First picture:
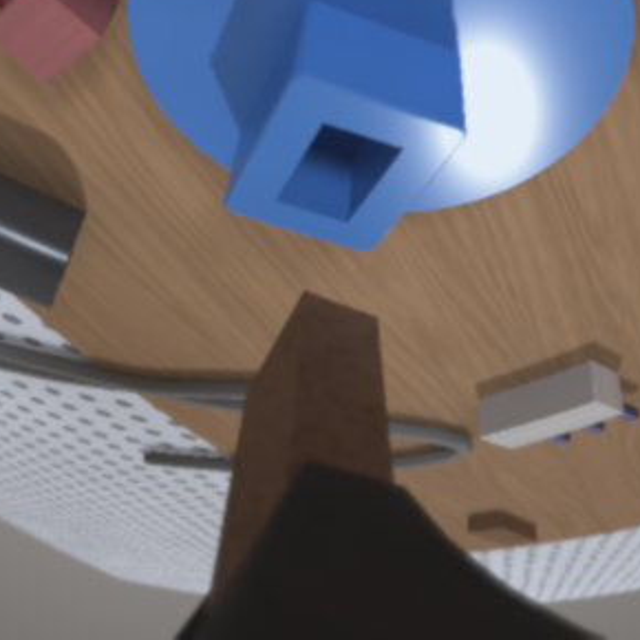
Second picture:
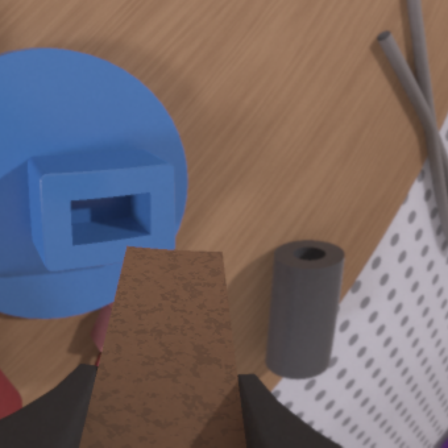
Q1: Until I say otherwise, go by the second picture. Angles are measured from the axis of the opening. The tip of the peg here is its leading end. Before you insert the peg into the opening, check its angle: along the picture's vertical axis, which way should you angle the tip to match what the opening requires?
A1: Down
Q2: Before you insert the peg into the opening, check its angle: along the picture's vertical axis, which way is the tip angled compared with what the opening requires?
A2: Up
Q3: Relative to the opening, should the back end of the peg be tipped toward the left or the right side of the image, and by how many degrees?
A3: Toward the right side, 29 degrees
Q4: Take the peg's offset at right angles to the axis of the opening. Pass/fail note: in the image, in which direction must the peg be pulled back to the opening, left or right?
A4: Left
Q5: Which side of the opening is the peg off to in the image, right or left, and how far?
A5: Right, 2 mm
